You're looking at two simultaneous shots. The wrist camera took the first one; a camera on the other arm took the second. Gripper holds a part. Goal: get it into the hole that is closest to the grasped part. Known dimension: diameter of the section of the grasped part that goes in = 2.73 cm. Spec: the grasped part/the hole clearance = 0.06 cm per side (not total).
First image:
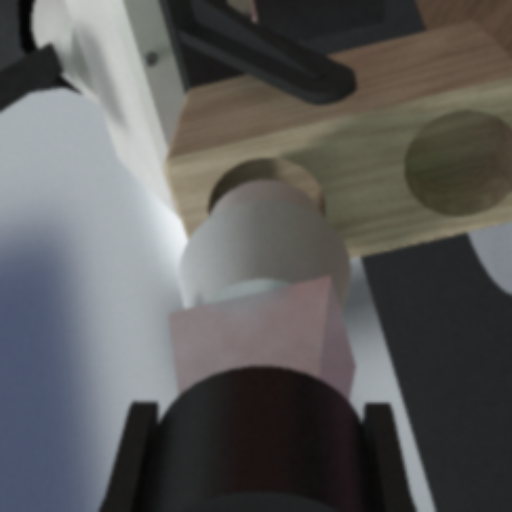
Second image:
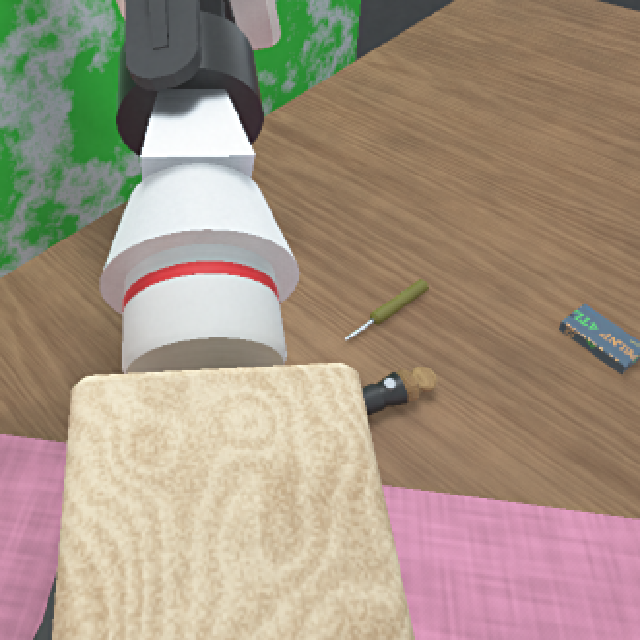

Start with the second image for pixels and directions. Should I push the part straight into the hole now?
Yes. It's lined up and straight, so push it straight in.
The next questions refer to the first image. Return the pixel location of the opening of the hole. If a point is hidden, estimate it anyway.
(267, 210)
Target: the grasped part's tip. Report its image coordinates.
(266, 229)
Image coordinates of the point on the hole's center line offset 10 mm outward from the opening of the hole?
(266, 235)
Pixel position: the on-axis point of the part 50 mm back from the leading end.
(261, 415)
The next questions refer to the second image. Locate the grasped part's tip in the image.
(205, 371)
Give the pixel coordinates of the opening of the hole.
(208, 419)
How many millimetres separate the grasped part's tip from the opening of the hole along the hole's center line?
8 mm
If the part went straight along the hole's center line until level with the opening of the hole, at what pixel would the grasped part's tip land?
(208, 419)
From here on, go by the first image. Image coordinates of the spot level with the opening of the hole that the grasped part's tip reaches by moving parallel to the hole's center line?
(267, 210)
